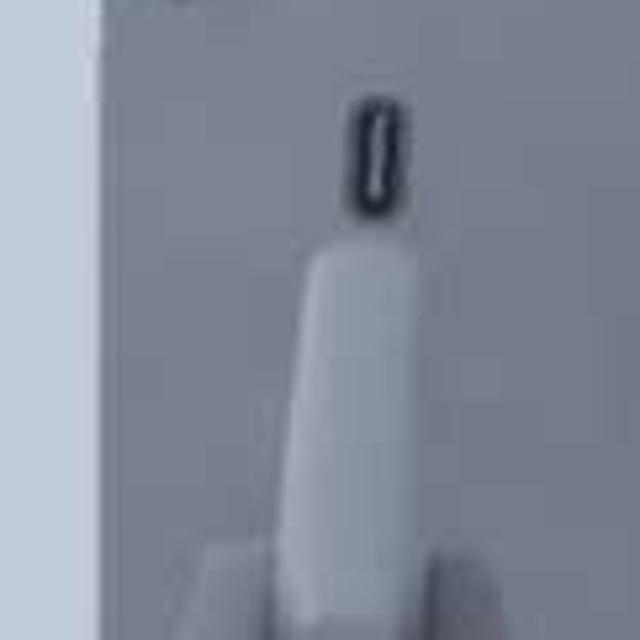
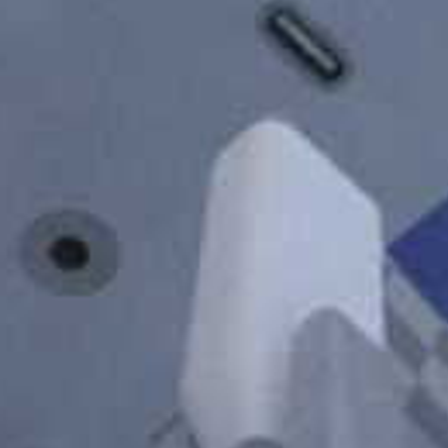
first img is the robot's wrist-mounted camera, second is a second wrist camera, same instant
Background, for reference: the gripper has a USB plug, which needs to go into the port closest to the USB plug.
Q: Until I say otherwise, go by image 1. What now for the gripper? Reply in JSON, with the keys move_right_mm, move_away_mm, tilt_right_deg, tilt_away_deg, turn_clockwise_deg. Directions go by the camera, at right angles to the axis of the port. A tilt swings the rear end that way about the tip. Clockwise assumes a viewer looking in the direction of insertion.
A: {"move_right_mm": 0.0, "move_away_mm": 0.0, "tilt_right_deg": 0, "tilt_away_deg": 0, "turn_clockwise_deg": 0}

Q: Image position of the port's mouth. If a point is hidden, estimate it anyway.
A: (377, 160)

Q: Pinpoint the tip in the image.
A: (369, 280)

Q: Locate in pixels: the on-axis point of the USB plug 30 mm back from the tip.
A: (353, 545)

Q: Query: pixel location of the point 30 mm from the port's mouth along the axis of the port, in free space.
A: (364, 366)

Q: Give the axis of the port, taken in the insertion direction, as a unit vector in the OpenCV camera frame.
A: [0.02, -0.43, 0.90]

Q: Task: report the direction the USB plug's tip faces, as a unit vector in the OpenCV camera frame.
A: [0.02, -0.43, 0.90]

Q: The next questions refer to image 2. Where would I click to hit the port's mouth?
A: (305, 46)

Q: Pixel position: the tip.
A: (300, 148)

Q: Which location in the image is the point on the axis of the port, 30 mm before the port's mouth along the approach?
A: (296, 221)

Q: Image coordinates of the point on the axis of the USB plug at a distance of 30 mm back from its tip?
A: (286, 372)

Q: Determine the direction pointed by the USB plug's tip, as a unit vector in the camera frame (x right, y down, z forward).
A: [0.02, -0.43, 0.90]

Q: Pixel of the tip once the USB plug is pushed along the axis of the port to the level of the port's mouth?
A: (305, 46)

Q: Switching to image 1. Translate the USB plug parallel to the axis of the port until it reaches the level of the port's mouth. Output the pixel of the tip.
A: (377, 160)
